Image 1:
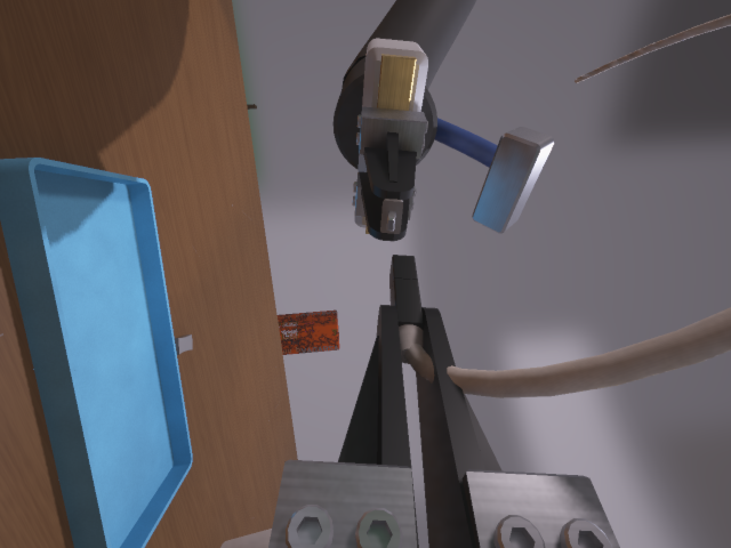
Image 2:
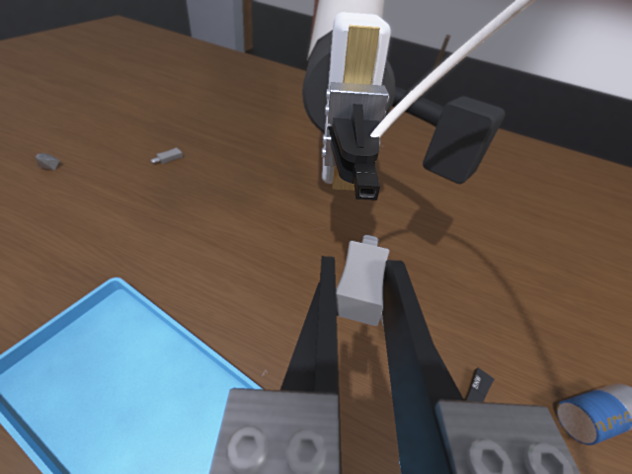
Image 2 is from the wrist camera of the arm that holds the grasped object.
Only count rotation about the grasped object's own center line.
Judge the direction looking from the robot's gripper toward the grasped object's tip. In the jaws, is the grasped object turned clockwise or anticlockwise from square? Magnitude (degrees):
3 degrees clockwise
